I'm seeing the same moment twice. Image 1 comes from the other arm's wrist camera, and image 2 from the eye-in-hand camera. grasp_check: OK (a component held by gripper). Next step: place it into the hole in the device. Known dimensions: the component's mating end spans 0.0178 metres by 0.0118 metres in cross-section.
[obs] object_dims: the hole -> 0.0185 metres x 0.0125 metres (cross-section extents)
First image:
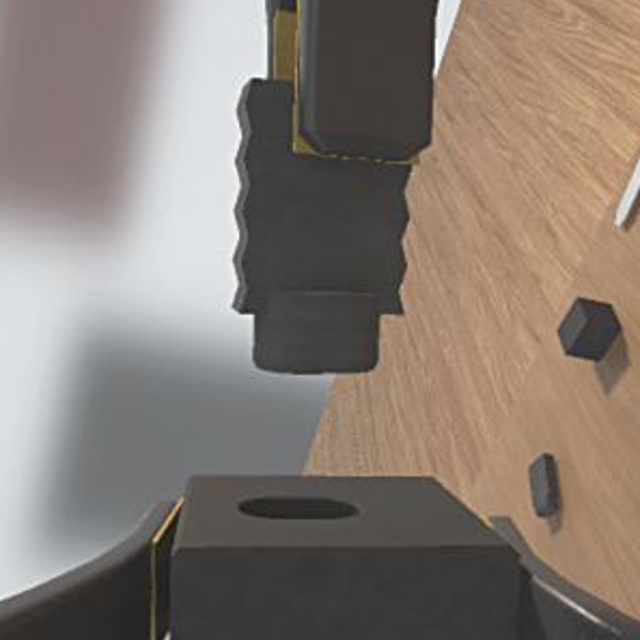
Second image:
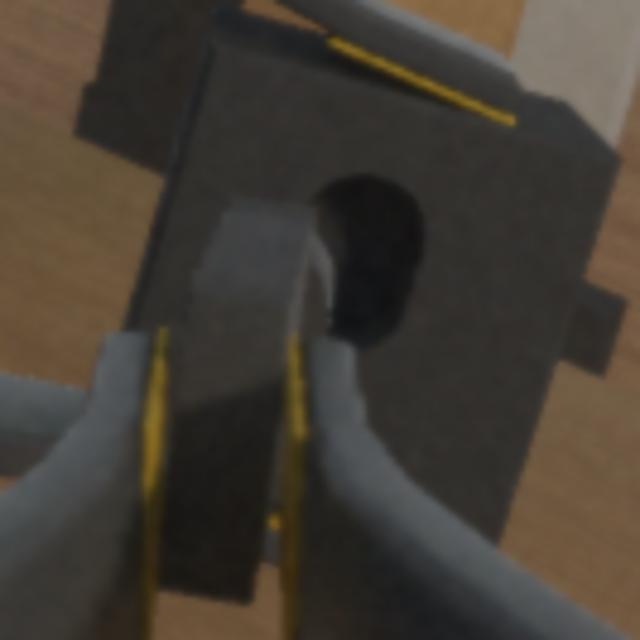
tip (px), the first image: (315, 366)
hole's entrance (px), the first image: (300, 507)
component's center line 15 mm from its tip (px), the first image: (319, 258)
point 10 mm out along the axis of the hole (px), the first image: (302, 442)
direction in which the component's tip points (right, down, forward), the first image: [-0.04, 0.99, 0.14]
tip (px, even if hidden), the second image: (263, 308)
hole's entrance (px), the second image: (353, 264)
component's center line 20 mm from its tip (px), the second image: (243, 375)
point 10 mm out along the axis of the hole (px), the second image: (359, 292)
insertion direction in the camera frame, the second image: [0.03, -0.12, 0.99]
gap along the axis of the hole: 22 mm
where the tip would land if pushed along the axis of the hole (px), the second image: (261, 244)
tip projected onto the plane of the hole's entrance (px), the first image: (310, 524)
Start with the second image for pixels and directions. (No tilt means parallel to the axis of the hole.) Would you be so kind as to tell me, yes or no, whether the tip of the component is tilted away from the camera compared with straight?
Yes
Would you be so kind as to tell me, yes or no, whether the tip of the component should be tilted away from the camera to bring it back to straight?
No
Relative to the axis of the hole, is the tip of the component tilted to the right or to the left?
right
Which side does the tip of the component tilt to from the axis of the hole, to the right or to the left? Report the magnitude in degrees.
right, 5 deg
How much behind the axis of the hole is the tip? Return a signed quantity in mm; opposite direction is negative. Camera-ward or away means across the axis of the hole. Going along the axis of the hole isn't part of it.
-3
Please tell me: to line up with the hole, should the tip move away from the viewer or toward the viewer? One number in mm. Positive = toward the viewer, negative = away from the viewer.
-3
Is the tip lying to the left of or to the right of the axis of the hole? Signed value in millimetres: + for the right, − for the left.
-9
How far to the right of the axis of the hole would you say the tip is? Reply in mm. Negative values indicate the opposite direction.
-9
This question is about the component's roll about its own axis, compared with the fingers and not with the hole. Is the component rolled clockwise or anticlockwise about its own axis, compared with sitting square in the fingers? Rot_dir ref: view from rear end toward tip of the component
clockwise
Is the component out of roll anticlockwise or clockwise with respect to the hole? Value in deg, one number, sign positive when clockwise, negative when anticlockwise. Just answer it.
-9
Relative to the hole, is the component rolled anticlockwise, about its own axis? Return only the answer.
yes
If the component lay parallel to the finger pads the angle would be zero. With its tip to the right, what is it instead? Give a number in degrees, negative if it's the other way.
5
